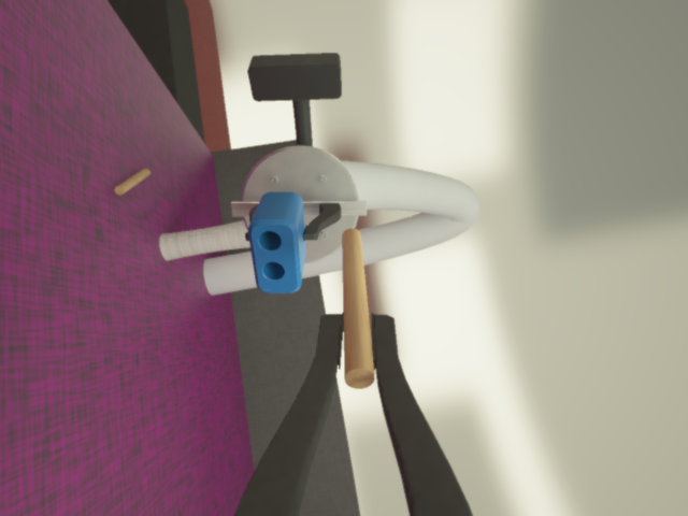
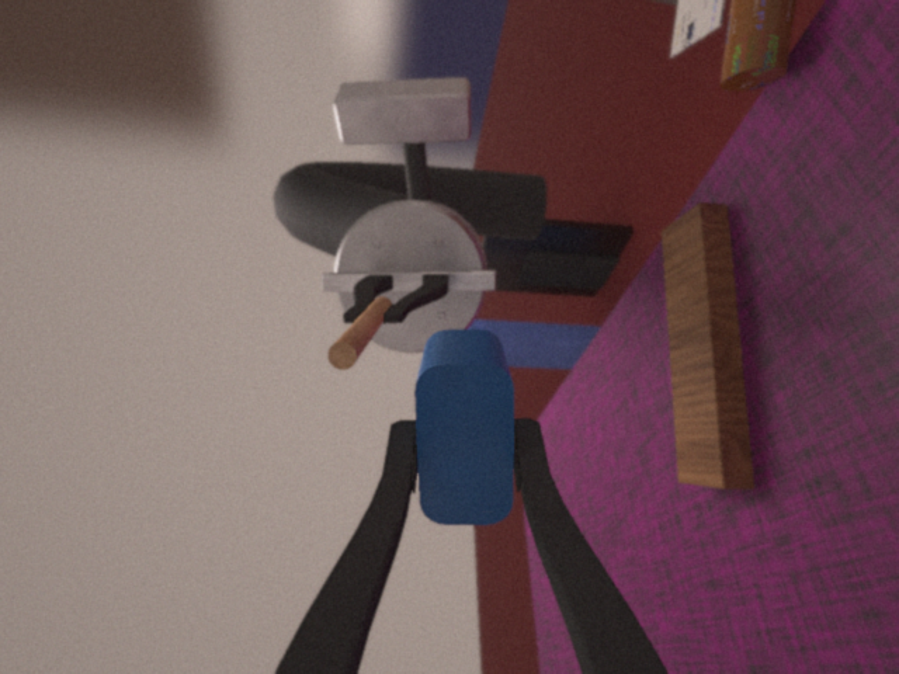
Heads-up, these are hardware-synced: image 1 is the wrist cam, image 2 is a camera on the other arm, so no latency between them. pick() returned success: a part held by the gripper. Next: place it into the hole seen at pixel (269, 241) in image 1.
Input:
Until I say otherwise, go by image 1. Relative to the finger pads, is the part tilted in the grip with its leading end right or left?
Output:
left

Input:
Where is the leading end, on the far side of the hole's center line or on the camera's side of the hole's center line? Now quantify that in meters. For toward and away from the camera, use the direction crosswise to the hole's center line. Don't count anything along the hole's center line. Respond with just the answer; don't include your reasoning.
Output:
0.008 m to the camera's side

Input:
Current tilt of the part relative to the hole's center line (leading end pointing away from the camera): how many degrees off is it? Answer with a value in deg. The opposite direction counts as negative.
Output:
-1

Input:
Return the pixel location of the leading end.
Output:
[351, 236]

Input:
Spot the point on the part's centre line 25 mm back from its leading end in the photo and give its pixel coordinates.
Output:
[353, 269]

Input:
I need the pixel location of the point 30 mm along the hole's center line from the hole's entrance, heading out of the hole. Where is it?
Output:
[257, 281]

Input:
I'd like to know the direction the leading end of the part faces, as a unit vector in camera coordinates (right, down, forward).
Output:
[-0.01, -0.54, 0.84]

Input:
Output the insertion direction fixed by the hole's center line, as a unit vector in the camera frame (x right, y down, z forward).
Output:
[-0.01, -0.53, 0.85]

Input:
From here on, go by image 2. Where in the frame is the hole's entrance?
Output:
[468, 361]

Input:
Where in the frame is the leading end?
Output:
[342, 356]

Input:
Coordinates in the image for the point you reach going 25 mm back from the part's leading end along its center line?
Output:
[359, 334]

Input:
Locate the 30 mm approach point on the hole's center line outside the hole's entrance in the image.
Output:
[467, 333]

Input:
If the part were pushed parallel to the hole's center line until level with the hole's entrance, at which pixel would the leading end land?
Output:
[341, 356]

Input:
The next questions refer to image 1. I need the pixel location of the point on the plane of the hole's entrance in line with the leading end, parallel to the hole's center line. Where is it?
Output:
[351, 236]
